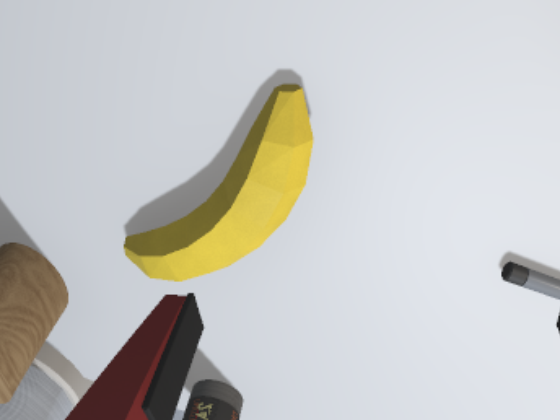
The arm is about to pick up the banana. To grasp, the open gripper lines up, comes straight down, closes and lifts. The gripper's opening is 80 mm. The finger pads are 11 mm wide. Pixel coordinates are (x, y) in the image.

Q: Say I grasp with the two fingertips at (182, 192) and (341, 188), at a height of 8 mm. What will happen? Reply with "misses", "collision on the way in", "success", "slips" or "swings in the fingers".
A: success
